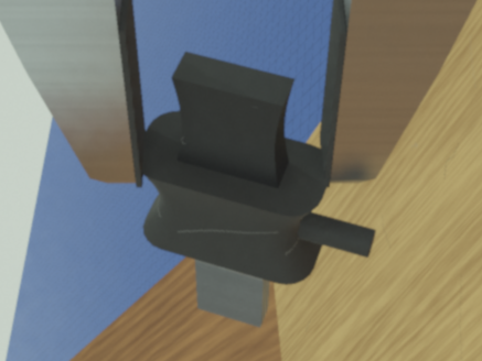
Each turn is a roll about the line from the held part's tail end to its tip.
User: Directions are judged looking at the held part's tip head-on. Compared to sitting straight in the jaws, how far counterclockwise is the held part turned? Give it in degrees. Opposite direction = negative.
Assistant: 19
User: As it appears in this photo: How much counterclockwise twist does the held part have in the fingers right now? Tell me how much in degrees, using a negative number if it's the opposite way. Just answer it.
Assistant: -19
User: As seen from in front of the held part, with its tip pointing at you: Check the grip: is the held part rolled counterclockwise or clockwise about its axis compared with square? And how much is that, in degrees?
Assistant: Counterclockwise, 19 degrees
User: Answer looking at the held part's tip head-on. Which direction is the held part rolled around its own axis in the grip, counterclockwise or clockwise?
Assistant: Counterclockwise
